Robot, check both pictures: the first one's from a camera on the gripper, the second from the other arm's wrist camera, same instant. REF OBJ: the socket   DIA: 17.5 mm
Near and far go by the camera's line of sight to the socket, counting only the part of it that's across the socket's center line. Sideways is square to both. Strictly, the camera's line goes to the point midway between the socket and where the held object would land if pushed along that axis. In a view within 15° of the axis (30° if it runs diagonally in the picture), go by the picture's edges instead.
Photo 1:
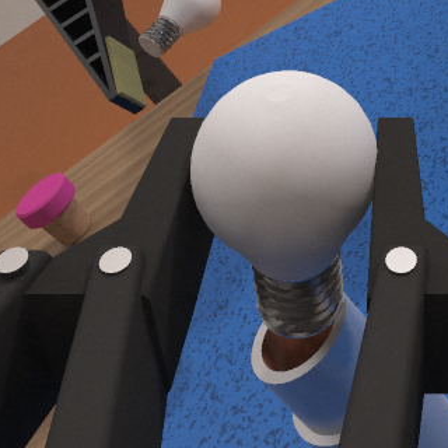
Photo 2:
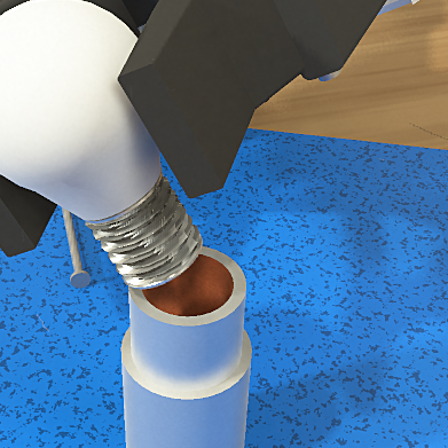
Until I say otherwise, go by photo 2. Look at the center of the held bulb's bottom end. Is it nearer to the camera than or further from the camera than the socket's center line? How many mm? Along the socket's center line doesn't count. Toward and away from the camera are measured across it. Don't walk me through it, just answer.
0.2 mm further
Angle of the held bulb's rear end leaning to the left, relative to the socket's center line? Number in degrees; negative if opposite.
28
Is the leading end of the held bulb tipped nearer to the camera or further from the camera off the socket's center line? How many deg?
9° nearer
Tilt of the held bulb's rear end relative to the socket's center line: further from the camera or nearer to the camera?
Further
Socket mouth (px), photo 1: x=298, y=329
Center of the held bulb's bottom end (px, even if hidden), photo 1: x=301, y=302
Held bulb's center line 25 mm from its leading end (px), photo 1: x=291, y=212
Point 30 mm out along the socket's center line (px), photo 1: x=210, y=233
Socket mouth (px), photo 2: x=187, y=283
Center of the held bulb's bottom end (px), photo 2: x=164, y=260
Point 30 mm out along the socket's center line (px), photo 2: x=189, y=153
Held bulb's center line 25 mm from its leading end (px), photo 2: x=95, y=153
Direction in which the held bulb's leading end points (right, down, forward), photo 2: [0.47, 0.74, 0.48]
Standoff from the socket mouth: 5.7 mm
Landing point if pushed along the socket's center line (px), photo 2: x=164, y=282
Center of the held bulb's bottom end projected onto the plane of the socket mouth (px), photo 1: x=316, y=319
